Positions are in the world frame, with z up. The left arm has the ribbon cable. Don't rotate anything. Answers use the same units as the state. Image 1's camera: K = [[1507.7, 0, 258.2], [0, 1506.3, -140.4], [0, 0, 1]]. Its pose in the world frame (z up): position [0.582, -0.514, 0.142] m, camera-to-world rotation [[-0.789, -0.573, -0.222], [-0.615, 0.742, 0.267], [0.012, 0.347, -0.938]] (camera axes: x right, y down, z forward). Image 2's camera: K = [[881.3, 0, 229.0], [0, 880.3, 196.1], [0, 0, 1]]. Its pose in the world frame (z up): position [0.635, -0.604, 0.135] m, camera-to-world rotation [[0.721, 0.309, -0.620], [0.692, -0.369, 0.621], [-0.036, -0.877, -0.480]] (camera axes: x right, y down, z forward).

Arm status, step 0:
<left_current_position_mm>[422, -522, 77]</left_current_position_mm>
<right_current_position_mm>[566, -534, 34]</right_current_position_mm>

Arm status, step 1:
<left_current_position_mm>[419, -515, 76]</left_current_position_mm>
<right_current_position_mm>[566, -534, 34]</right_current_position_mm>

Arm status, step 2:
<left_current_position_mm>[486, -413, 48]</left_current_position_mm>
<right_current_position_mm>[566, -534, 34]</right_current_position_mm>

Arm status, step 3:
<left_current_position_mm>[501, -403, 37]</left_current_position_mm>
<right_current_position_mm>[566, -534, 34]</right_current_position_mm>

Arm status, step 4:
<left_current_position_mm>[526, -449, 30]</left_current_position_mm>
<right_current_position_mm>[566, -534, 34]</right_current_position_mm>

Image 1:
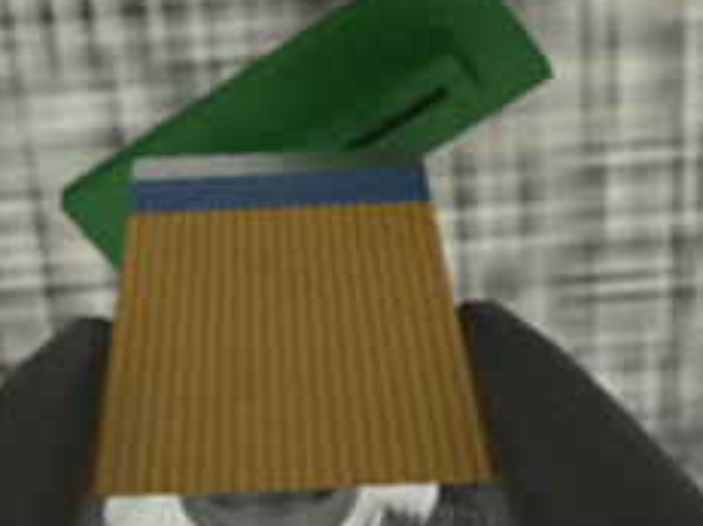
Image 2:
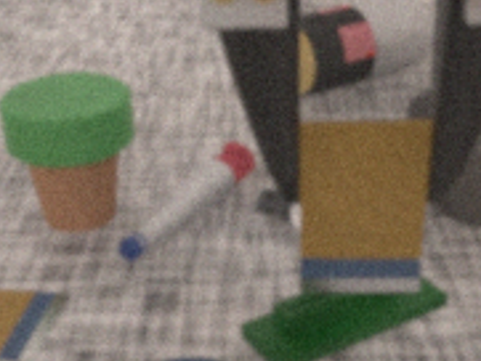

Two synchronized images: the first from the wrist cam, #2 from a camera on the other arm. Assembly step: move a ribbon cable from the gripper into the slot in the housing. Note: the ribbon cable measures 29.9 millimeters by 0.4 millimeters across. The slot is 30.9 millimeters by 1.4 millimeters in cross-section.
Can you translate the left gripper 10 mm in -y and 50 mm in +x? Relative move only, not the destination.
[50, -10, 0]
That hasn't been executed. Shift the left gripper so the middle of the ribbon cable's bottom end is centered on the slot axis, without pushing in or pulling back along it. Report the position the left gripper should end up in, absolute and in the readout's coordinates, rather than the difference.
[521, -450, 30]
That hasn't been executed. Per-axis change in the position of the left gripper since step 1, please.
[107, 66, -46]
